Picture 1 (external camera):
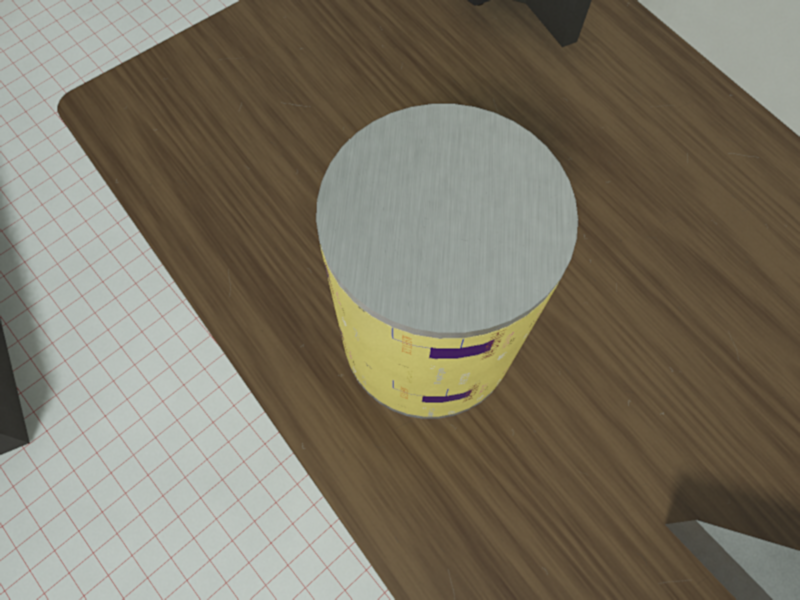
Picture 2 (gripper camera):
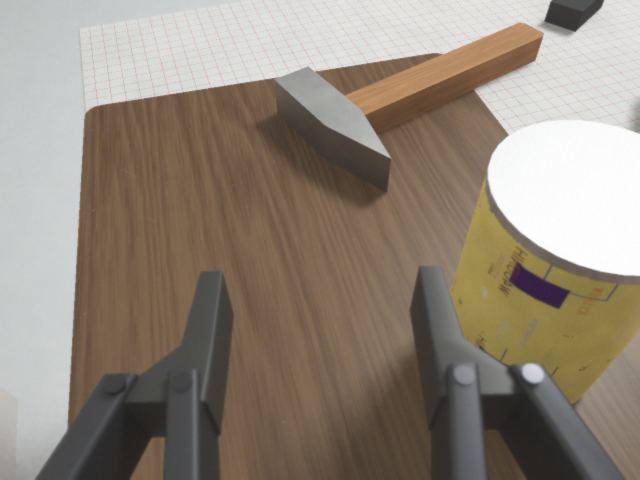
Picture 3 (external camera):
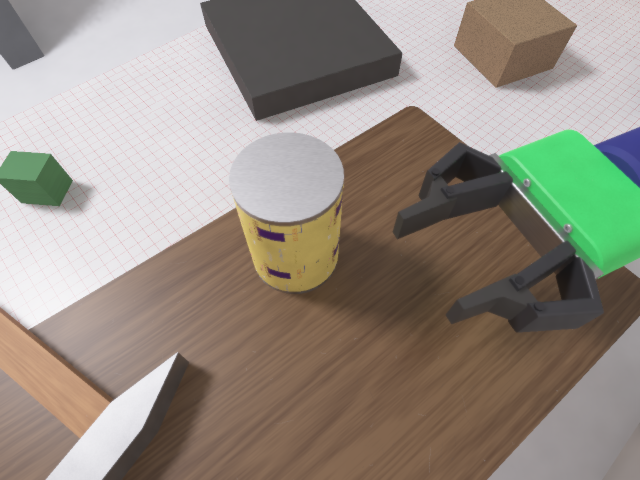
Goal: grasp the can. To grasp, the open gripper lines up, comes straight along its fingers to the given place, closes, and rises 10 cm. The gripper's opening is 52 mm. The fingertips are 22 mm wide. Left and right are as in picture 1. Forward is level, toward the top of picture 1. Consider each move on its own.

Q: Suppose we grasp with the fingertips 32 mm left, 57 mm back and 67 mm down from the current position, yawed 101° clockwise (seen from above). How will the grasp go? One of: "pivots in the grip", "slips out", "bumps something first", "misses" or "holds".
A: misses

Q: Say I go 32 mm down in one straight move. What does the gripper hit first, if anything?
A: Nothing

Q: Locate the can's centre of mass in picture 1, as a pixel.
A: (435, 286)

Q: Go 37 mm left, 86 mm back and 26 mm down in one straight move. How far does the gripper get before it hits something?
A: About 43 mm
